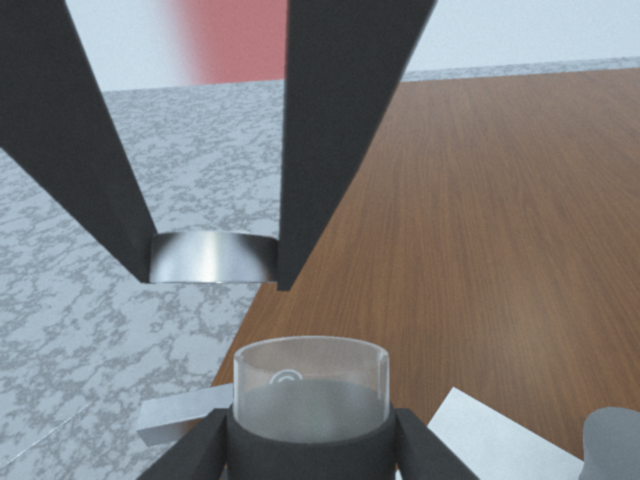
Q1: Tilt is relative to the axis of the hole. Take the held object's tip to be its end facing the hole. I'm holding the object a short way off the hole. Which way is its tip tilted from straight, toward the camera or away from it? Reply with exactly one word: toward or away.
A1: toward
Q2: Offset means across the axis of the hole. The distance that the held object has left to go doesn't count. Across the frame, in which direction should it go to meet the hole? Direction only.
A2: right
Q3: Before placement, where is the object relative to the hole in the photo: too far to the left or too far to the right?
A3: It's too far to the left.
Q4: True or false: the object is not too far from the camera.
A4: False
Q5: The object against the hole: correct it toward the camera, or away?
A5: toward the camera
